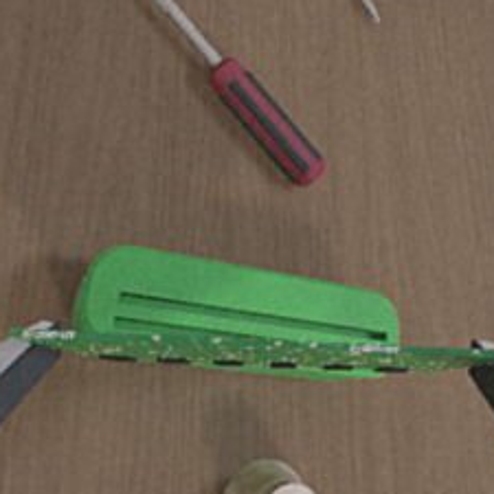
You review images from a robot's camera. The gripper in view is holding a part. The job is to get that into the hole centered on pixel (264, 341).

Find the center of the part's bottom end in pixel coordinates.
[269, 363]

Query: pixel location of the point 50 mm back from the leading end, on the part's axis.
[268, 348]

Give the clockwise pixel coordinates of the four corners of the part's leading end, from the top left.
[113, 353], [421, 366], [421, 372], [112, 359]

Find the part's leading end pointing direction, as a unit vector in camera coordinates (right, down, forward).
[-0.06, 0.34, 0.94]

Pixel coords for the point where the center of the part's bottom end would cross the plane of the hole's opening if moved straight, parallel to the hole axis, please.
[246, 367]

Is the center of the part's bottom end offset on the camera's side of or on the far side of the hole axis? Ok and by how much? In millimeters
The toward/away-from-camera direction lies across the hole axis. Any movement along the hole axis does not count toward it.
camera's side, 7.7 mm

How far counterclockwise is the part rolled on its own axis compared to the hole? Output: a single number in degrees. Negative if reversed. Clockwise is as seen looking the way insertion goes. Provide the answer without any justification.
2.1

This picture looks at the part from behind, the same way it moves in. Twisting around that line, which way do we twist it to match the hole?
Clockwise.

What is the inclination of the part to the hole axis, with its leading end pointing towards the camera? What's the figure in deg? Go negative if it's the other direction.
-22.5

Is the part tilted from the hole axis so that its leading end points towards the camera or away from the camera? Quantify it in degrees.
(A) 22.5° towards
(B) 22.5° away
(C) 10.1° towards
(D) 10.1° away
B
